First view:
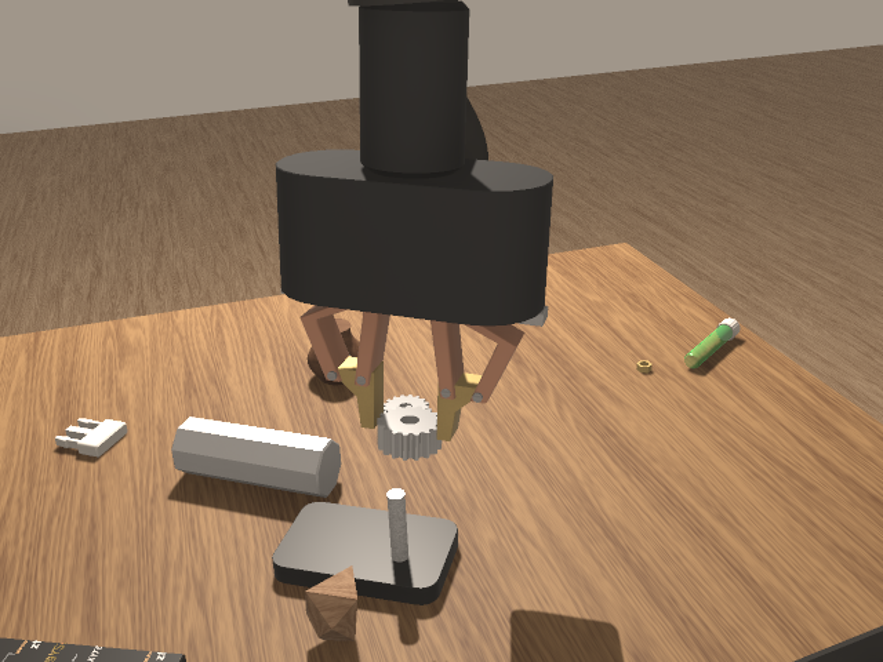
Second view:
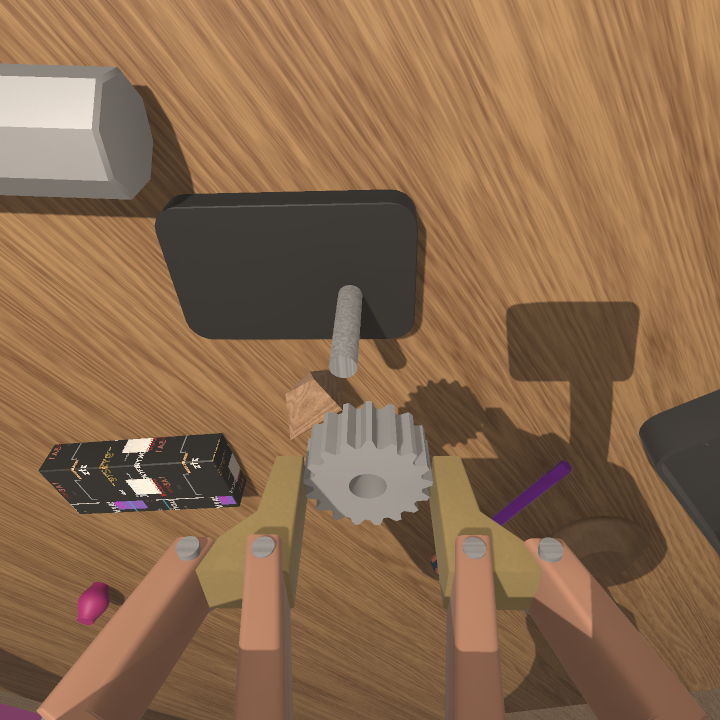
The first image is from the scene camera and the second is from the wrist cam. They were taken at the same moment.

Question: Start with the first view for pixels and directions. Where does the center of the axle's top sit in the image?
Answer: [395, 493]
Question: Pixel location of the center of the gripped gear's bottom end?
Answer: [409, 444]
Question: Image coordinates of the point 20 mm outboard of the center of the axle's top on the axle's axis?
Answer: [393, 461]
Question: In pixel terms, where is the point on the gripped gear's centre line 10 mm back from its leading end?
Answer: [409, 426]
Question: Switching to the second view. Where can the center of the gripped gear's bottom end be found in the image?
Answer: [367, 445]
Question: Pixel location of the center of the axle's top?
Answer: [343, 367]
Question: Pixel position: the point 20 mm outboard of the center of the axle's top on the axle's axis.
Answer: [338, 415]
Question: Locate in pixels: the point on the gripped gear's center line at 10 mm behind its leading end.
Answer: [367, 474]
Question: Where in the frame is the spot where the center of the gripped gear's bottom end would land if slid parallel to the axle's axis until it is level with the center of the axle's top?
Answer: [370, 367]
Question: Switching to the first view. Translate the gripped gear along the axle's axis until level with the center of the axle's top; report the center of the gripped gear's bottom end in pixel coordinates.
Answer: [412, 496]
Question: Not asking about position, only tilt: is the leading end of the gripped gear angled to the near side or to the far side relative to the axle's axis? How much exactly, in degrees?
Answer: 4° to the near side
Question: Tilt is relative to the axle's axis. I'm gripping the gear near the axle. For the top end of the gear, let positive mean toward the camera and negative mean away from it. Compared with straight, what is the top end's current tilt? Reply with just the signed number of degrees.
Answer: -4
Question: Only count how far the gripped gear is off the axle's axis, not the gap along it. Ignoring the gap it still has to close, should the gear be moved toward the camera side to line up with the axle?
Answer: No
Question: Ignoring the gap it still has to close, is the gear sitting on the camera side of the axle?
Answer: Yes
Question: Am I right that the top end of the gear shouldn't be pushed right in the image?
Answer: Yes
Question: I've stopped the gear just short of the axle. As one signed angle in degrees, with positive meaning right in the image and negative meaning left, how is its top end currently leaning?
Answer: 3°
